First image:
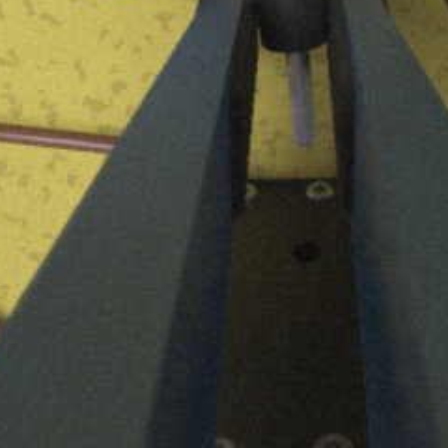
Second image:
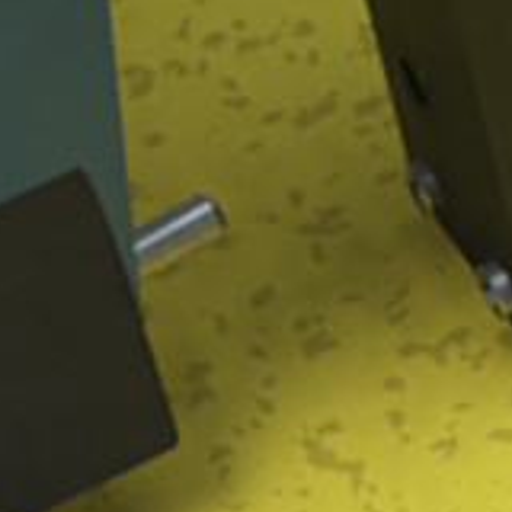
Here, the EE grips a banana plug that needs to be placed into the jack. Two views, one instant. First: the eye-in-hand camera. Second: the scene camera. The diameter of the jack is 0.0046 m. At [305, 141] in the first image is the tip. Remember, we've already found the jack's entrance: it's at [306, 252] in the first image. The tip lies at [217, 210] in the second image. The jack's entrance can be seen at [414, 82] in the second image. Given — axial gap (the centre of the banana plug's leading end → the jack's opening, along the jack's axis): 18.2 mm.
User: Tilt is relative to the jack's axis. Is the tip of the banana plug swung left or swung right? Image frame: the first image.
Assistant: It's swung right.
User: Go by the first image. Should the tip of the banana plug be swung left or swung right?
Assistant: It should be swung left.
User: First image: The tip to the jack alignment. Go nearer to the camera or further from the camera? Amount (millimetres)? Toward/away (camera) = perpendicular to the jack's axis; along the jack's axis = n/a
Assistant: nearer, 3.3 mm
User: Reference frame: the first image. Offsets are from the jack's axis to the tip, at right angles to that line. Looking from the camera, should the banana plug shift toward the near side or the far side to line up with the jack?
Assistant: Near side
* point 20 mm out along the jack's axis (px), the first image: [307, 143]
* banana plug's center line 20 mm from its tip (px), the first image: [294, 26]
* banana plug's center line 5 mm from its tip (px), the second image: [162, 241]
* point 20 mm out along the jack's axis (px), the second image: [186, 190]
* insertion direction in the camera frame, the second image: [0.84, -0.41, 0.34]
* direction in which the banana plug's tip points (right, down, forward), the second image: [0.79, -0.48, 0.38]
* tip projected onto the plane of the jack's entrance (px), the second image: [422, 112]
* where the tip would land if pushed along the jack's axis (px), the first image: [304, 239]
